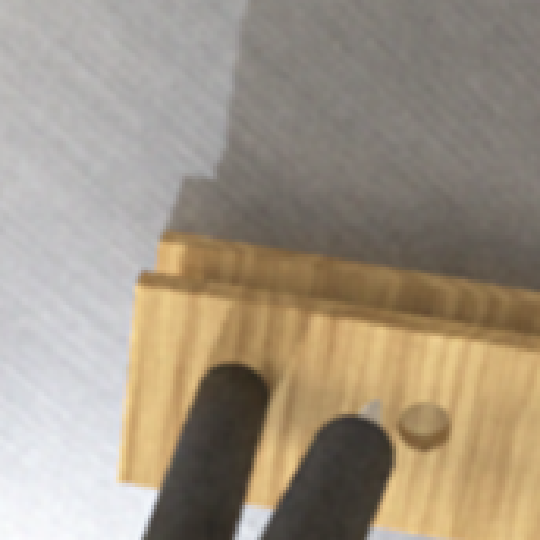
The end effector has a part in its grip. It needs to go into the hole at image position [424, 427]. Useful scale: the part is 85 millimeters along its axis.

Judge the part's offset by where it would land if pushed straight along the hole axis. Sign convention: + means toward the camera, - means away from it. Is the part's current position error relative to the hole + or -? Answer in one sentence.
The error is +.
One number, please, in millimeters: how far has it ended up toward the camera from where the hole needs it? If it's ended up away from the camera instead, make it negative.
+8 mm
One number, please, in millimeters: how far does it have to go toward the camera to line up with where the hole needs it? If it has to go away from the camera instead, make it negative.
-8 mm
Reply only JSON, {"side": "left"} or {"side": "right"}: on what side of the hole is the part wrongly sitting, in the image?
{"side": "left"}
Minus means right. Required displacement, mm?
-7 mm
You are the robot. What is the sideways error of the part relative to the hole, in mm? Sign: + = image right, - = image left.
-7 mm
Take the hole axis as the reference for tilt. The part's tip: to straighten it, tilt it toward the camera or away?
Toward, by 4°.
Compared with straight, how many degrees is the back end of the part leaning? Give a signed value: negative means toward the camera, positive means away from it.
-4°
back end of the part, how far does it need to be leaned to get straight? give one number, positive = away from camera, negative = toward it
+4°
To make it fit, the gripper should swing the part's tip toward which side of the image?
Left
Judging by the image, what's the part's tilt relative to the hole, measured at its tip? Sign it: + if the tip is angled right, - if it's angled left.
7°
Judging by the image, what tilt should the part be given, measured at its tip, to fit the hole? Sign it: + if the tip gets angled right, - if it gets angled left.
-7°
